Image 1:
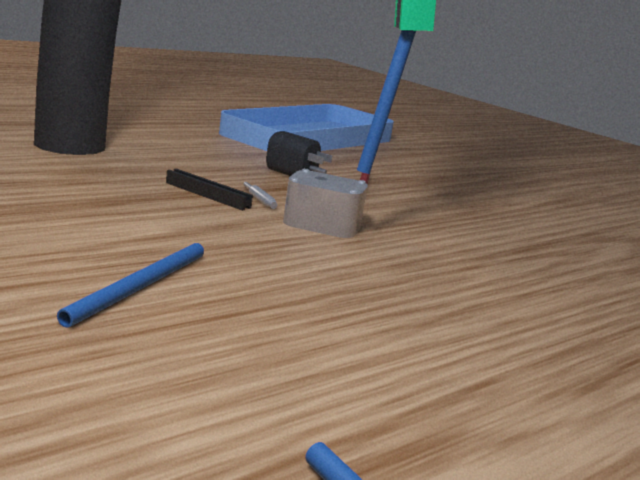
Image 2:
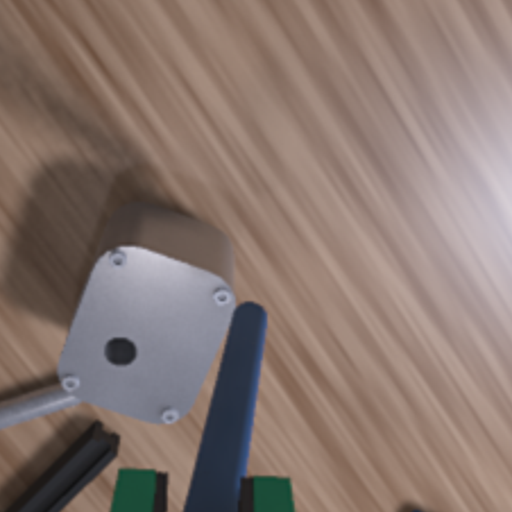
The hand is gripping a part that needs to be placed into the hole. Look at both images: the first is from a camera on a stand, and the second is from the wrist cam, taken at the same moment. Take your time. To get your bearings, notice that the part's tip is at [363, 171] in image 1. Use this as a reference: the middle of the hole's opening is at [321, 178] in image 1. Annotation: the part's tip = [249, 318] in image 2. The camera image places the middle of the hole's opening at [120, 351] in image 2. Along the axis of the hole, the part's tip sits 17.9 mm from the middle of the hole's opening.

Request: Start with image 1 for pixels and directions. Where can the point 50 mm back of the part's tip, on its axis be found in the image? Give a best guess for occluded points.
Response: [385, 101]

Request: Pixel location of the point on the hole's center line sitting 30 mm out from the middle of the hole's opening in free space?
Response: [327, 138]

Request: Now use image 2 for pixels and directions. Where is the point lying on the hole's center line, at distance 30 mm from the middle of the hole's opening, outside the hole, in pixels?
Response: [108, 412]

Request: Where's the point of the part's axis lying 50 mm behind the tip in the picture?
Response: [234, 399]

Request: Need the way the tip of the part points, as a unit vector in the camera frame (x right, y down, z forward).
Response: [0.12, -0.19, 0.98]

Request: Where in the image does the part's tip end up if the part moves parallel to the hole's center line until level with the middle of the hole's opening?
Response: [248, 287]

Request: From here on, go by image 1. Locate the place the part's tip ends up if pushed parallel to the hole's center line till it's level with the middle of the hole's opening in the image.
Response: [359, 196]

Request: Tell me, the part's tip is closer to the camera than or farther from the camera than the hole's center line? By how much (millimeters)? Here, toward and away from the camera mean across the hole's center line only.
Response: Closer, 32.6 mm

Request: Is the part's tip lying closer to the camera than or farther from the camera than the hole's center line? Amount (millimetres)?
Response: Closer, 32.6 mm

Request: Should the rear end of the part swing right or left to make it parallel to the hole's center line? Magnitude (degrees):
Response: Left, 8°

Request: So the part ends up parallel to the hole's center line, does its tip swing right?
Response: Yes

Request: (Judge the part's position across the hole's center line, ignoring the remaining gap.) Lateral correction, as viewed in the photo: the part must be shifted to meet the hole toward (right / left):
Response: Left

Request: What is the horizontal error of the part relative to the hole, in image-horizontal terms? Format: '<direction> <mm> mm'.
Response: right 28.7 mm

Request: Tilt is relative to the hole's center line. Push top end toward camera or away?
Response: toward

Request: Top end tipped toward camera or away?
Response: away
